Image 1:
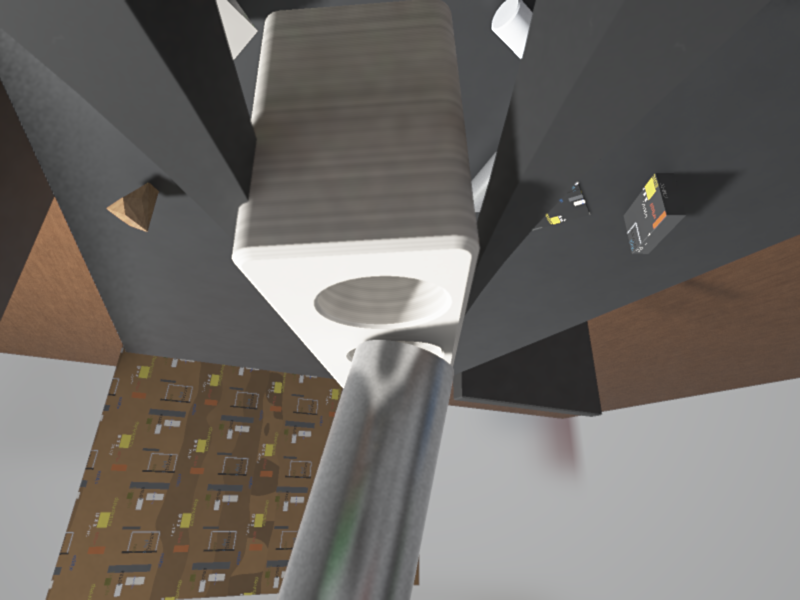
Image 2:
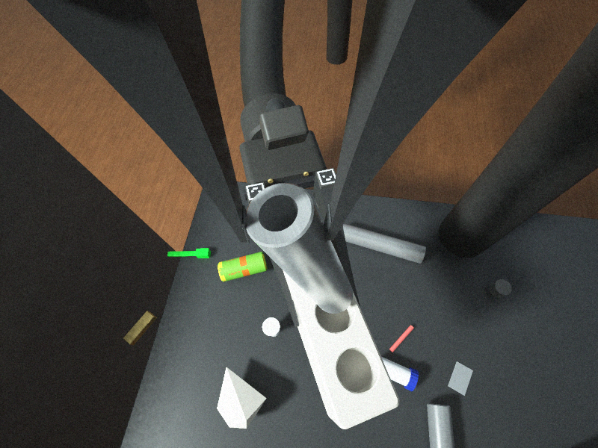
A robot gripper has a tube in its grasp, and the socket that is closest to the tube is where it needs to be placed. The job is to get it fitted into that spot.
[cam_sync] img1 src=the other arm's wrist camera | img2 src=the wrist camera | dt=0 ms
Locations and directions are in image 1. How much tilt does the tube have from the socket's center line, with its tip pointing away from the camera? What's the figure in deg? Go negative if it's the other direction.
5
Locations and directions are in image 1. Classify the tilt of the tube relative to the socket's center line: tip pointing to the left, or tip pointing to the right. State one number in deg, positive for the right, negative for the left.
16
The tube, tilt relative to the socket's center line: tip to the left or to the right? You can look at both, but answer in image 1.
right
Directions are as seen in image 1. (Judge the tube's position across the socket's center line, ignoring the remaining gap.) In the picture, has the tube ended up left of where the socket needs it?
No
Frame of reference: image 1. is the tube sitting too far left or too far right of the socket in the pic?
too far right
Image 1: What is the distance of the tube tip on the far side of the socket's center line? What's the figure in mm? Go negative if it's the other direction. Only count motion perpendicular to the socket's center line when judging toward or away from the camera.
-11.6
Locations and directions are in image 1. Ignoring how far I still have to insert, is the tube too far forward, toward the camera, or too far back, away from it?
It's too far forward.
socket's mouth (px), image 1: [395, 356]
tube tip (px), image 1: [404, 362]
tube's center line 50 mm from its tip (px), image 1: [352, 567]
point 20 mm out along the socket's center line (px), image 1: [397, 423]
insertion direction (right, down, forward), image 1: [-0.03, -0.92, 0.39]
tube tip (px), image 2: [334, 294]
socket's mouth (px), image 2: [335, 312]
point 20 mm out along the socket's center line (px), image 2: [338, 306]
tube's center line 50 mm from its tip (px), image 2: [320, 274]
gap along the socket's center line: 5.2 mm
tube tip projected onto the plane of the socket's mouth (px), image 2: [333, 295]
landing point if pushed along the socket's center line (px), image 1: [403, 344]
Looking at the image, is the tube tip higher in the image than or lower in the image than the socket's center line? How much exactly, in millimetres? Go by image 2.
higher, 11.9 mm
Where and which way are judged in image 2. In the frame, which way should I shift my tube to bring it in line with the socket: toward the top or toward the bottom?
bottom
